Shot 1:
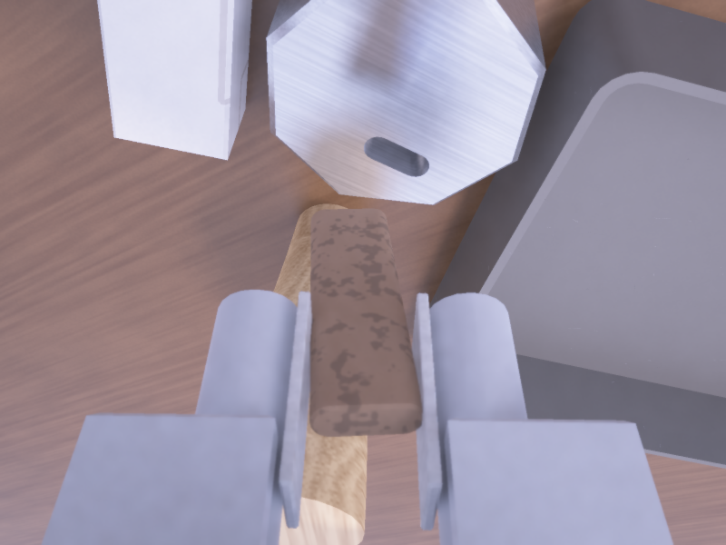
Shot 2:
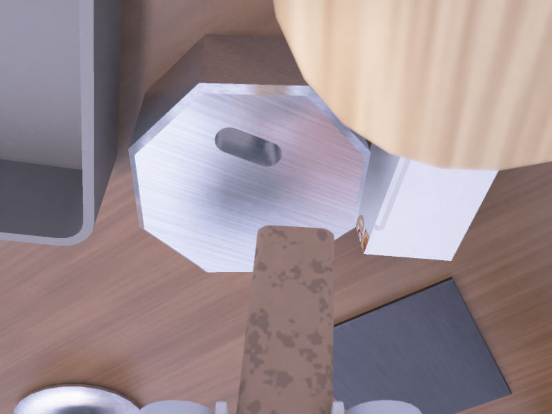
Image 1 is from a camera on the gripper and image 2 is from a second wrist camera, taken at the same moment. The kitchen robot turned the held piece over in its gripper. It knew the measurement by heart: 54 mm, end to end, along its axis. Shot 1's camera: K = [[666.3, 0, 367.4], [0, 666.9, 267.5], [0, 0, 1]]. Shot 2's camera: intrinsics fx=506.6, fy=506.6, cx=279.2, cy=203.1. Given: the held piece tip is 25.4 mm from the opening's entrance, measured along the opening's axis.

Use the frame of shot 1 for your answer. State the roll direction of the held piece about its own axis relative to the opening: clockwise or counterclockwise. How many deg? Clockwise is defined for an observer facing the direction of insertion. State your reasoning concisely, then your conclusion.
Across its leading end, its midline runs from [313, 221] to [383, 219]
Matched to the opening, that would run from [317, 207] to [379, 233]
So it's rolled about 26° counterclockwise
Answer: counterclockwise, 26°
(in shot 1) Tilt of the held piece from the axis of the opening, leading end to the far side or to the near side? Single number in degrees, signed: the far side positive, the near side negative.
17
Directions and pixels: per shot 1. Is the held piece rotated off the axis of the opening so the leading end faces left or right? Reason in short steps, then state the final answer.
Leading end at [348, 220]
50 mm back along its center line: [365, 398]
If it were straight, that would be at [314, 457]
The difference has a component of 44.6 px right
At about 7.12 px/mm, that's 44.6 / 7.12 = 6.3 mm
Its tail end leans asin(6.3 / 50) = 7° that way, so its leading end points left
Answer: left
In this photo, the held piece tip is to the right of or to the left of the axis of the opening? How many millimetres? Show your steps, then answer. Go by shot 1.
Leading end at [348, 220], opening at [396, 157]
Gap along the axis ≈ 25.4 mm
Pushed straight in, it lands at [360, 140]
Its miss has a component of 38.0 px left
Scale that way ≈ 4.46 px/mm
Offset = 38.0 / 4.46 = 8.5 mm
Answer: left, 8.5 mm
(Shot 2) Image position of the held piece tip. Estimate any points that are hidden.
[295, 233]
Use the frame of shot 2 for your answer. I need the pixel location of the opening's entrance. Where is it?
[248, 147]
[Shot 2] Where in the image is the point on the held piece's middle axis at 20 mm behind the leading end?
[289, 332]
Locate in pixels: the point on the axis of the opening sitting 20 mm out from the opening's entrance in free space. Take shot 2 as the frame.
[251, 201]
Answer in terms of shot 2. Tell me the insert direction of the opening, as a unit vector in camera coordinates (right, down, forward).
[-0.07, -0.62, 0.78]
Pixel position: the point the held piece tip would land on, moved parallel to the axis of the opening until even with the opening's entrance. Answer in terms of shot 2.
[285, 161]
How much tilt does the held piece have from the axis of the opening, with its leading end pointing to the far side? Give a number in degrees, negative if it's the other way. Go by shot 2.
-16
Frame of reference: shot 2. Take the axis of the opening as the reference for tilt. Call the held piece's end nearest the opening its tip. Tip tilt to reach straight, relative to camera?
16° away from the camera.
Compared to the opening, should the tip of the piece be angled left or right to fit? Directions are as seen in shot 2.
Left.
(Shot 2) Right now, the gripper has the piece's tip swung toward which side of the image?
Right
